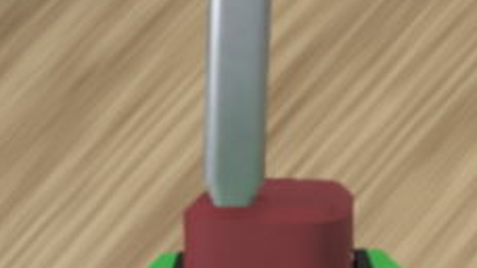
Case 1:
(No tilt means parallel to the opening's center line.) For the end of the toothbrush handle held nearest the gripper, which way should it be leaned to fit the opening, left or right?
left

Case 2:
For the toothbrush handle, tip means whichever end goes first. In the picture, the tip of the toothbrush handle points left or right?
left

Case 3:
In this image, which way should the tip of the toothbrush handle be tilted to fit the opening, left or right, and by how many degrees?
Right, 2 degrees

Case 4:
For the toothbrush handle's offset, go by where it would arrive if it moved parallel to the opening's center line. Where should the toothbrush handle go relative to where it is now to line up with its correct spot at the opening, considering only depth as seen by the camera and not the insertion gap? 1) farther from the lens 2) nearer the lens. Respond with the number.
1

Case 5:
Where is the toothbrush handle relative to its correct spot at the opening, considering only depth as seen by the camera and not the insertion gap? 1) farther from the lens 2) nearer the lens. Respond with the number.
2

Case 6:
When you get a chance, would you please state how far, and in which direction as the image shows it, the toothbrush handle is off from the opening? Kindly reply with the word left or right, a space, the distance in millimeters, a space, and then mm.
left 2.2 mm

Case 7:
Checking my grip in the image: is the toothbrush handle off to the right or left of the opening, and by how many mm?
Left, 2.2 mm

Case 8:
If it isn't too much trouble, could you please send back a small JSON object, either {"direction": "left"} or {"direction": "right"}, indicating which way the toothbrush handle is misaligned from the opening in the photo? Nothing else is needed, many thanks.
{"direction": "left"}
